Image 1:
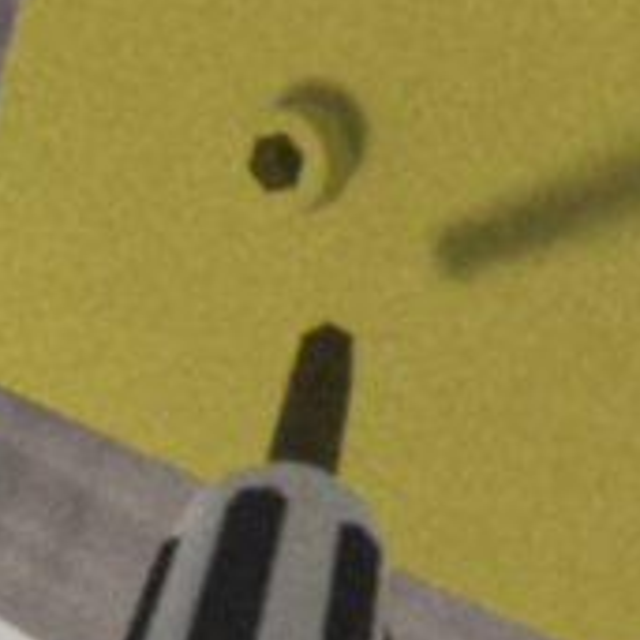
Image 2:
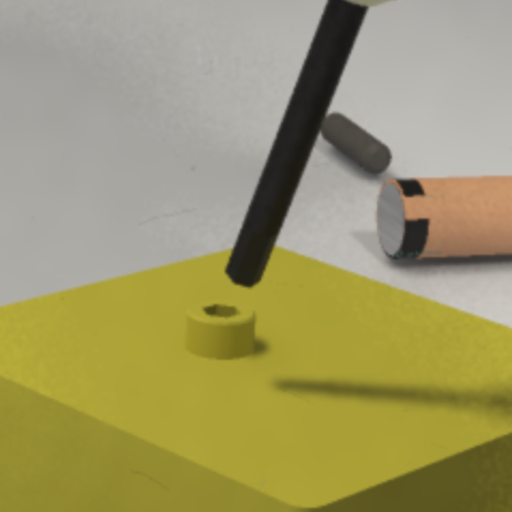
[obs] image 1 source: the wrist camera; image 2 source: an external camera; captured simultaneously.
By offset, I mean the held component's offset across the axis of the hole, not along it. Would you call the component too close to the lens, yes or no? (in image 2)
Yes
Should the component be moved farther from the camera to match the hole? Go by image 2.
Yes
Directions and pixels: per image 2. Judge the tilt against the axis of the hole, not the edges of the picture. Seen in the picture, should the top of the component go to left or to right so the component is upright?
left
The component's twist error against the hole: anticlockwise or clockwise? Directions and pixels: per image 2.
The twist error is anticlockwise.
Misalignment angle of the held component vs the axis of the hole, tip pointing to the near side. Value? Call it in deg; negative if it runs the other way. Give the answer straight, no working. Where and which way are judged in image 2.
-14
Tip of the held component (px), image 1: (327, 348)
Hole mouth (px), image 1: (275, 162)
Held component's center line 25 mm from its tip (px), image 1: (309, 433)
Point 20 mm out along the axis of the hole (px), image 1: (184, 180)
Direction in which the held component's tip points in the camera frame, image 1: [0.08, -0.21, 0.97]
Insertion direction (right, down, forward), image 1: [0.41, -0.10, 0.91]
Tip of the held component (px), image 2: (241, 278)
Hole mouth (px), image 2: (221, 311)
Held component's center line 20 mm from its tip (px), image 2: (283, 170)
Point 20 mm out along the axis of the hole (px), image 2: (228, 192)
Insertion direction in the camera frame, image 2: [-0.08, 0.93, 0.35]
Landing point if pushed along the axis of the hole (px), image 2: (237, 353)
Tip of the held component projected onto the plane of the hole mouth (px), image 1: (376, 329)
